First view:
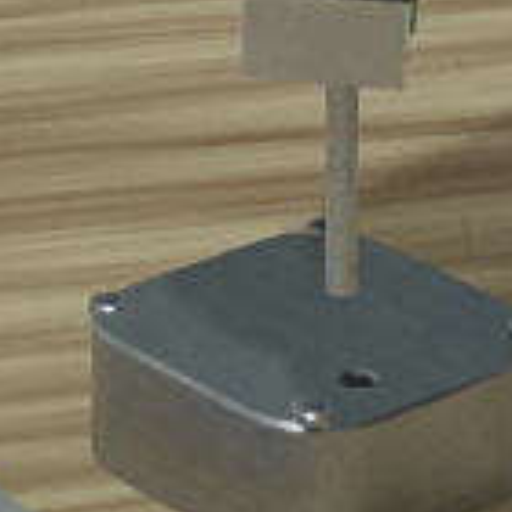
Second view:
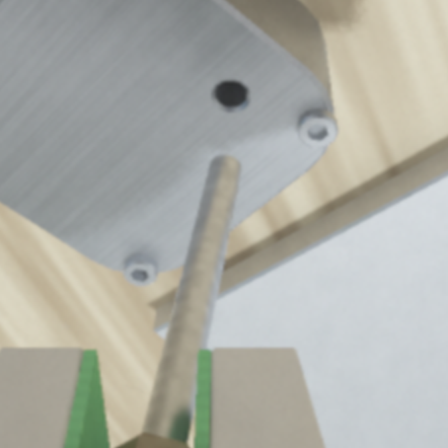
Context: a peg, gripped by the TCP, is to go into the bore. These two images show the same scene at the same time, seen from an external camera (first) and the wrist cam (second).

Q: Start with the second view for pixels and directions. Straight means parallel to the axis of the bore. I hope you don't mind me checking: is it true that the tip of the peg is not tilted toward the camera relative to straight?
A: No
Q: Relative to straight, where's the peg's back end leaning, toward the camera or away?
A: It's leaning away from the camera.
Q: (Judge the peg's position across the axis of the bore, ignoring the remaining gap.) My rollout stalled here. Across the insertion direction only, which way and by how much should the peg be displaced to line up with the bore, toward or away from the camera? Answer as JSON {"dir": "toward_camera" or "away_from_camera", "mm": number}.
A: {"dir": "toward_camera", "mm": 2.2}
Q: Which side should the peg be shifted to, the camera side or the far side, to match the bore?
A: The camera side, 2.2 mm.
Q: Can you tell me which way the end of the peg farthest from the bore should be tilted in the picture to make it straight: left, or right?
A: Right
